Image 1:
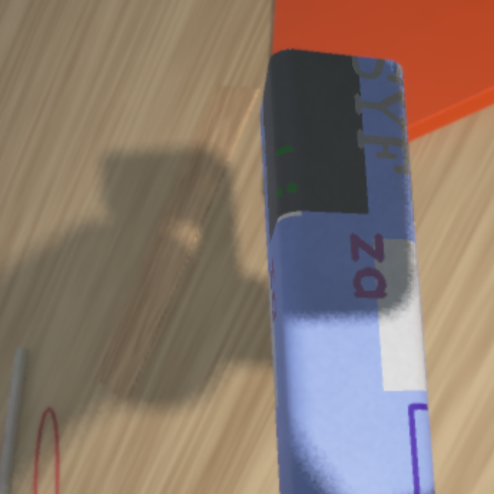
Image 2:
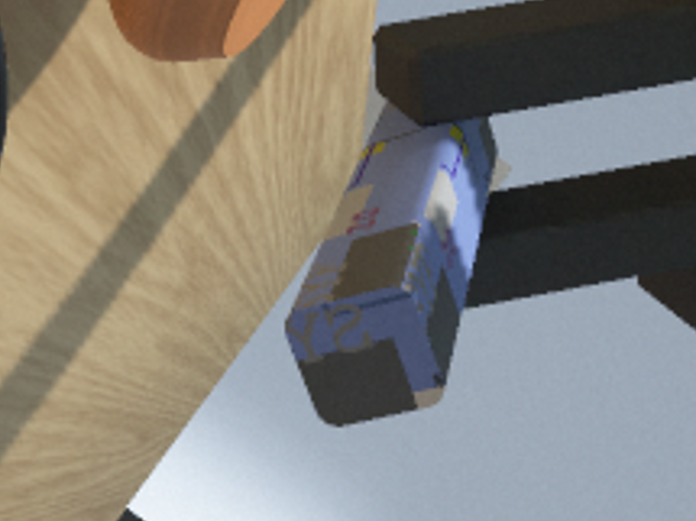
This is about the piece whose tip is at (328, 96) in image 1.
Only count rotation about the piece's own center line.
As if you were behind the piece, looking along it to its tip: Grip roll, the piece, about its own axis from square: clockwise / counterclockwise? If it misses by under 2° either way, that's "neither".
clockwise

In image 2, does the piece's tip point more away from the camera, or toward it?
toward

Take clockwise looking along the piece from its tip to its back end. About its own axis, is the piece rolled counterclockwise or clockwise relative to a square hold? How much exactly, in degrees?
counterclockwise, 14°
